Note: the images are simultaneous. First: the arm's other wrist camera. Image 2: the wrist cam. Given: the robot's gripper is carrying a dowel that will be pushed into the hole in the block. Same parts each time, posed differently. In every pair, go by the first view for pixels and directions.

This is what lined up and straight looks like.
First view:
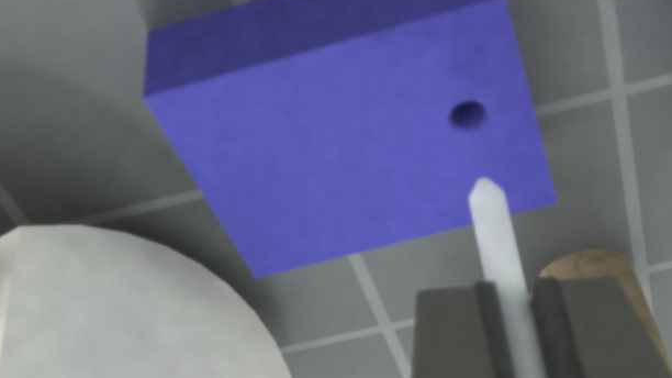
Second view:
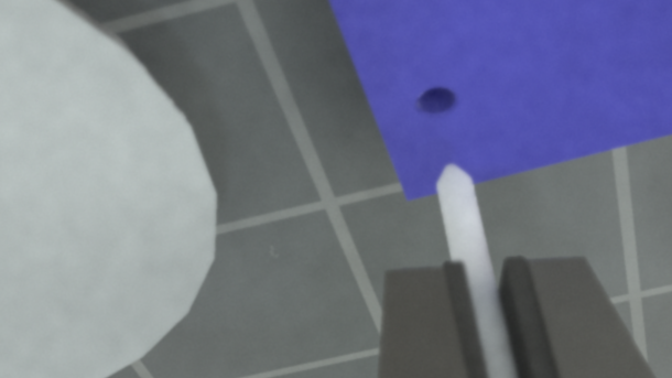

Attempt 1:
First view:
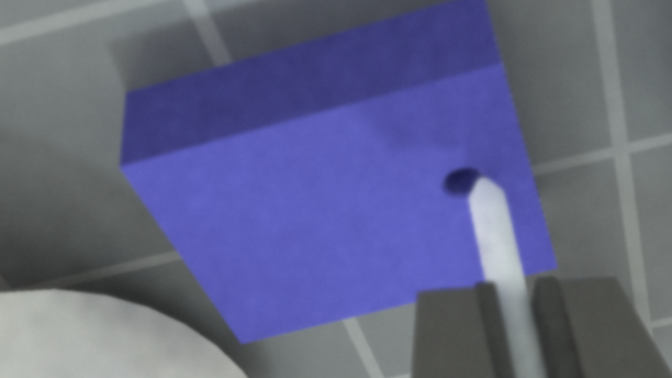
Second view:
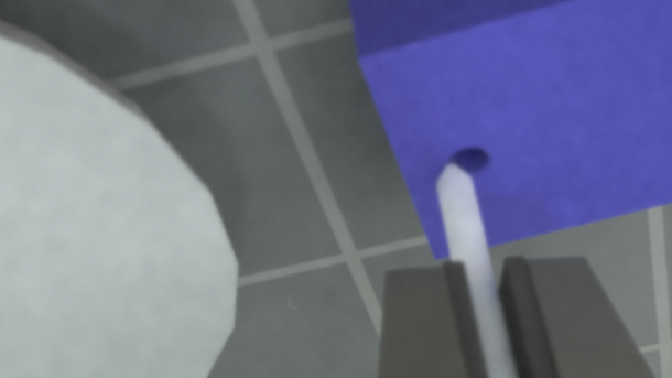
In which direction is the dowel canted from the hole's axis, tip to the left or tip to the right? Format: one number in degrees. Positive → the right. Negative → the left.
0
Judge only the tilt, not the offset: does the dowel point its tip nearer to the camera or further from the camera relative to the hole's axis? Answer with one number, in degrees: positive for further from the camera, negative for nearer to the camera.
0
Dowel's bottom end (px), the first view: (483, 181)
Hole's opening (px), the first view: (464, 183)
